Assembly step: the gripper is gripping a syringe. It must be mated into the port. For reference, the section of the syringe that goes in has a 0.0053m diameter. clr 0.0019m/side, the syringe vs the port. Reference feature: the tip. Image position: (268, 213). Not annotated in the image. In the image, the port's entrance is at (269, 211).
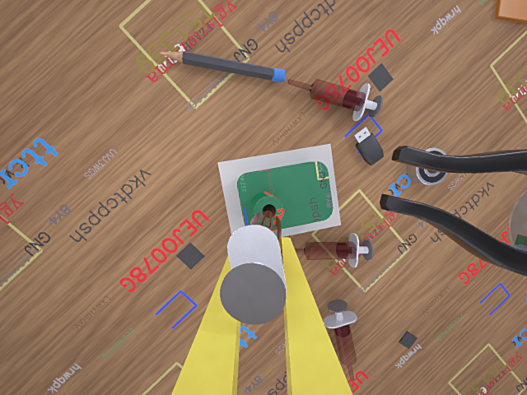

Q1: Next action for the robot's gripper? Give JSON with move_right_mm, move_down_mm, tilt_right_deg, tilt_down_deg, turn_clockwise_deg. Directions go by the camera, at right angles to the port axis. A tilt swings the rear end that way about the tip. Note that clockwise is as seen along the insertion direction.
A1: {"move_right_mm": 1.8, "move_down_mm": -0.1, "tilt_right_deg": 12, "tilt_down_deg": -6, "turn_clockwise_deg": 0}
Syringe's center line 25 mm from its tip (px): (265, 227)
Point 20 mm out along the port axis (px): (274, 217)
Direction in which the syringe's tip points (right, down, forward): [0.07, -0.23, 0.97]

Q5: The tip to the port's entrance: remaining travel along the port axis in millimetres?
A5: Unclear from nearly end-on: roughly 0 to 12 mm. A look from the side would settle it.
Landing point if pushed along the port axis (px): (266, 211)
